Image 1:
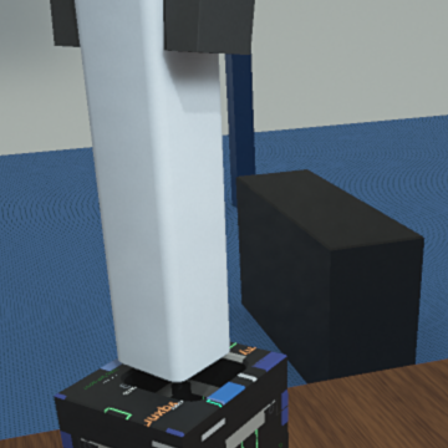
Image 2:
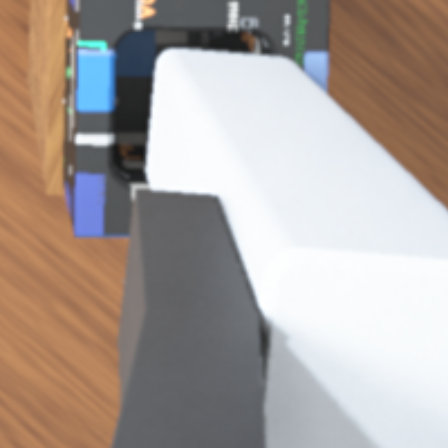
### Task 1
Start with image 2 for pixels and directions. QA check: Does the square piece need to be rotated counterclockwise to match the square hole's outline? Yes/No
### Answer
Yes

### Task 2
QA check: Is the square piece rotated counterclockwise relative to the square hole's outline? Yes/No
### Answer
No

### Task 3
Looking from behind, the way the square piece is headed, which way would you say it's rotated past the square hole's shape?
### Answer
Clockwise.

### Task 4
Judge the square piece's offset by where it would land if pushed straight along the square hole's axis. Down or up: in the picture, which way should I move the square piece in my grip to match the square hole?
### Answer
up

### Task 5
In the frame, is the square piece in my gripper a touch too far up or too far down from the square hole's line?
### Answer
down

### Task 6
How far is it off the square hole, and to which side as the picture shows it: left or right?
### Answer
4.9 mm to the right

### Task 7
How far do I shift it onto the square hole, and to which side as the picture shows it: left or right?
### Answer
4.9 mm to the left

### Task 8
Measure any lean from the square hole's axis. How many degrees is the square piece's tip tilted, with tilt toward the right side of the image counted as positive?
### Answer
2°

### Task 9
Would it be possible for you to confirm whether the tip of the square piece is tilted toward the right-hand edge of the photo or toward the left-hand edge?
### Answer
It is tilted toward the right-hand edge.
